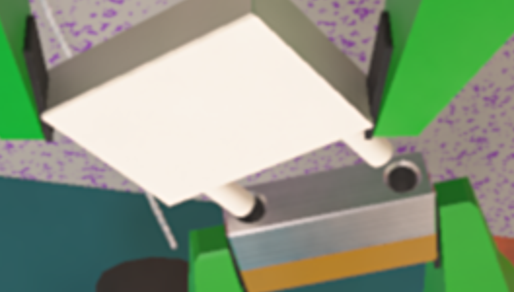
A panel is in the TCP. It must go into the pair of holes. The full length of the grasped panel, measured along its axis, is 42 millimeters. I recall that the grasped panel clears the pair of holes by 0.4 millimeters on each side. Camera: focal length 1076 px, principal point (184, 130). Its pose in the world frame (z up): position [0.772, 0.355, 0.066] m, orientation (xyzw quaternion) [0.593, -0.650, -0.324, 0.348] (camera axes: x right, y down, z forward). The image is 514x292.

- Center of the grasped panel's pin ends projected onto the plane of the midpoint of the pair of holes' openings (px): (315, 203)

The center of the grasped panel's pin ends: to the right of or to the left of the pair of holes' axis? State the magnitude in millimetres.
2 mm left

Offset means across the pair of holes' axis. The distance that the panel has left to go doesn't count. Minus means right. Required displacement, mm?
-2 mm

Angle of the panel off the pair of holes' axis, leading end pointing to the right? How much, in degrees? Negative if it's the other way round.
26

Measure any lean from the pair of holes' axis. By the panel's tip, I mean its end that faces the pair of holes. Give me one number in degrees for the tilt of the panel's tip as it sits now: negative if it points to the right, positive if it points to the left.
-26°

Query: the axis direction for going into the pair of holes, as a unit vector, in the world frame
[-0.99, -0.15, 0.01]
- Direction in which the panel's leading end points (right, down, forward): [0.61, 0.47, 0.64]

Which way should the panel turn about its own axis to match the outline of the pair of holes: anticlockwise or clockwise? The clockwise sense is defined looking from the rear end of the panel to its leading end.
Anticlockwise

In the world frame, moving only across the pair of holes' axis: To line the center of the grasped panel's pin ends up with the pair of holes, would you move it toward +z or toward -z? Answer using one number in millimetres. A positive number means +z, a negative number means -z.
-2

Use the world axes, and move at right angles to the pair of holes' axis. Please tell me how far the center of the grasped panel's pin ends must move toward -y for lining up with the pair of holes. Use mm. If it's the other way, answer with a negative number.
2
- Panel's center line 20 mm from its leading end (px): (238, 122)

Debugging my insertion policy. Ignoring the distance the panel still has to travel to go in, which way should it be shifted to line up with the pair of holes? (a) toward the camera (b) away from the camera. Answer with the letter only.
b

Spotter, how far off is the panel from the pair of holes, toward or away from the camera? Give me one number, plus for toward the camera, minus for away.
+2 mm

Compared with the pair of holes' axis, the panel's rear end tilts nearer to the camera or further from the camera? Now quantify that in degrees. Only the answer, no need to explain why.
6 deg further

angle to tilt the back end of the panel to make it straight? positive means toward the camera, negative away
+6°
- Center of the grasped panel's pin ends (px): (310, 181)
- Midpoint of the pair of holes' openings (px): (325, 192)
